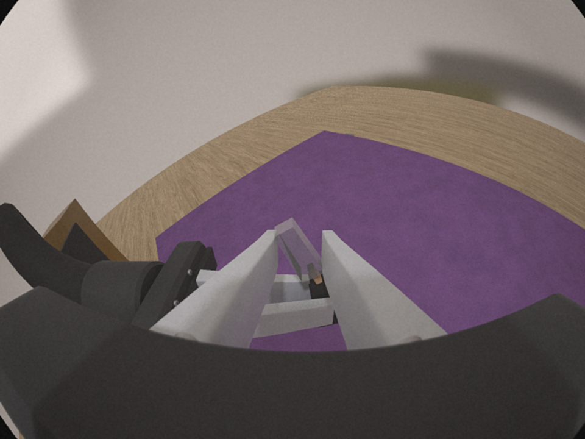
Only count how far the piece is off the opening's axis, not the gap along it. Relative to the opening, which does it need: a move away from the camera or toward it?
away
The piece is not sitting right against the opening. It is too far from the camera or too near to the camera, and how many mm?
Too near to the camera, by 4 mm.
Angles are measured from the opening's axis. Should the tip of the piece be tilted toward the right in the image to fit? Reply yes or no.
no
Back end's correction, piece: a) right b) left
a
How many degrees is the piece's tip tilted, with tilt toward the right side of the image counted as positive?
17°
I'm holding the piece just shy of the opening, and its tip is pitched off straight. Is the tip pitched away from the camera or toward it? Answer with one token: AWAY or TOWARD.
TOWARD
